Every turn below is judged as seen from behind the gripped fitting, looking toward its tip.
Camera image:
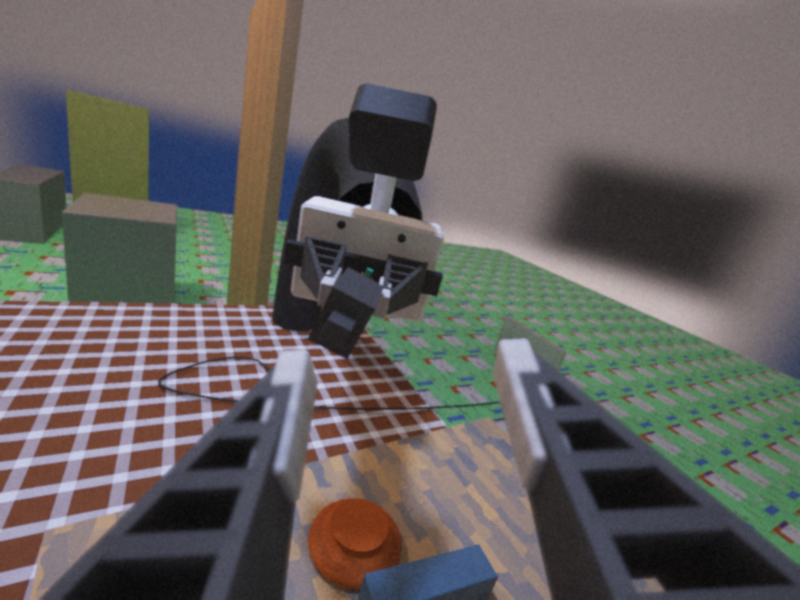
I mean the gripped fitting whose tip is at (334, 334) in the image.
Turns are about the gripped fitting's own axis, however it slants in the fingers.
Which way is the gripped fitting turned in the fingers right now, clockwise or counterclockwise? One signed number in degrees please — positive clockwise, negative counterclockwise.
-15

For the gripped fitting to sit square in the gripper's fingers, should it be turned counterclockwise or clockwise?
Clockwise
